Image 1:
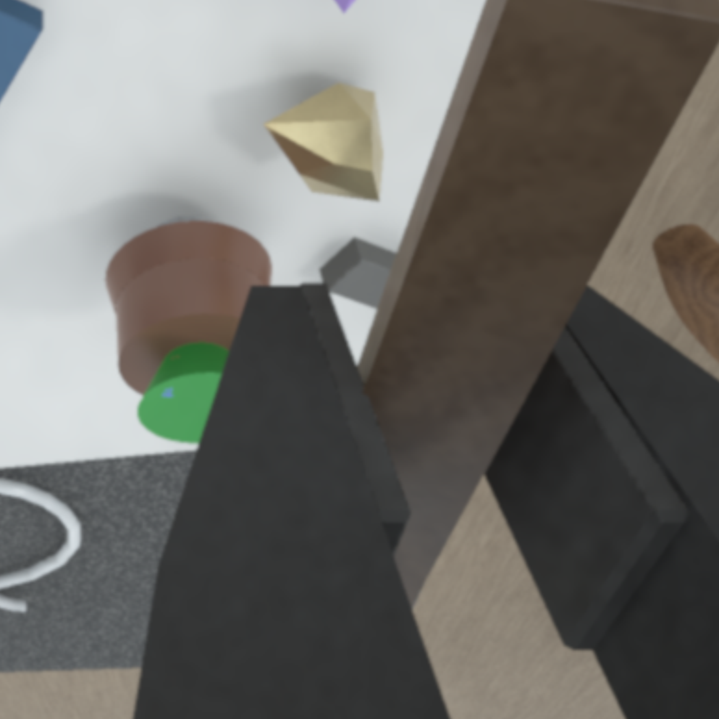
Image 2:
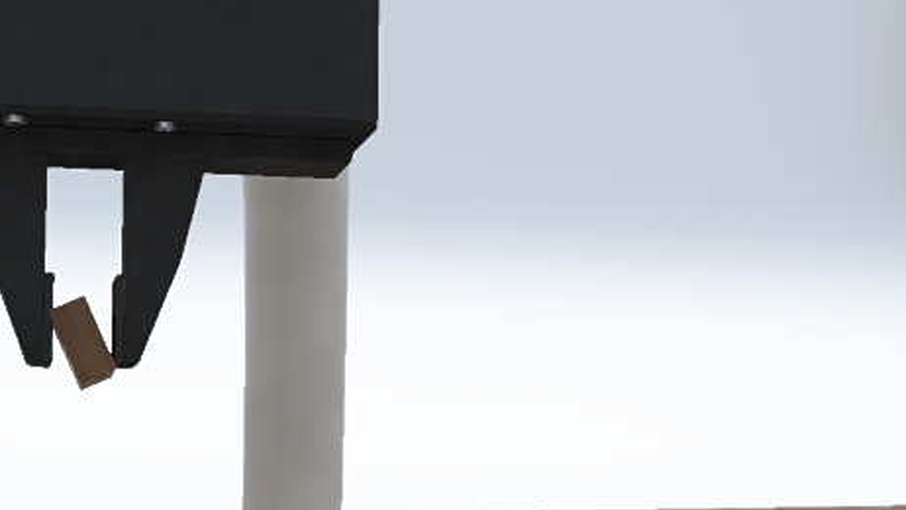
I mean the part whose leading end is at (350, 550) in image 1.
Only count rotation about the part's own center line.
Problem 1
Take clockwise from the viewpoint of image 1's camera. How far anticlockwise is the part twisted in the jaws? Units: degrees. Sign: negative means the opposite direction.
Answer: -25
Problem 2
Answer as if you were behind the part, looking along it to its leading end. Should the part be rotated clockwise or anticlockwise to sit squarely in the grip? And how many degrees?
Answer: Anticlockwise, 25°
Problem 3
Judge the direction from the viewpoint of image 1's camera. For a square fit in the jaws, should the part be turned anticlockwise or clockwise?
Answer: Anticlockwise
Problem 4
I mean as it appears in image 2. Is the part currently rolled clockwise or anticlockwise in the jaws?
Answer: Anticlockwise
